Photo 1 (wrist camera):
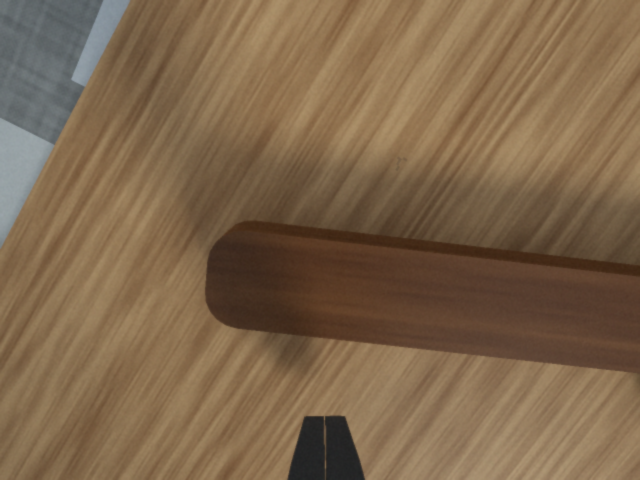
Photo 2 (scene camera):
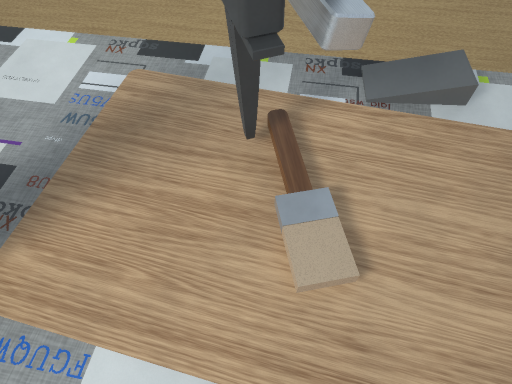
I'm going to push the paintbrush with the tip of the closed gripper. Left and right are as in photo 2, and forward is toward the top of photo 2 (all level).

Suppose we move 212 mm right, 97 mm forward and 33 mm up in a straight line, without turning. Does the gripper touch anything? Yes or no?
Yes
